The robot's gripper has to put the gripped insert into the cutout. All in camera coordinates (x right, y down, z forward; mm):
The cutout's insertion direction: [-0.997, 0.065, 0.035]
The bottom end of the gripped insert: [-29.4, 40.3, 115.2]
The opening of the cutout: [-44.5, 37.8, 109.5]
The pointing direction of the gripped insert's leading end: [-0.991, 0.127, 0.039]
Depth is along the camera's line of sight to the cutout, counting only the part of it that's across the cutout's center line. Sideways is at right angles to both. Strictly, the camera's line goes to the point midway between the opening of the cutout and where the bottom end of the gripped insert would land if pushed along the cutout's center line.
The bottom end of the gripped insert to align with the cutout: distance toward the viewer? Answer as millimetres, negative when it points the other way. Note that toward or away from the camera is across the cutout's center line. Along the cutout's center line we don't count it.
6.9

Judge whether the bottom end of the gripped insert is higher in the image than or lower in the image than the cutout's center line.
Lower

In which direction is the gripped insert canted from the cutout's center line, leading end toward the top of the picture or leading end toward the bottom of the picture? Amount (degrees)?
Down, 3°

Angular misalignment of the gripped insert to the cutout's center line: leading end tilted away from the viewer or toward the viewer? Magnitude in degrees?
Away, 1°
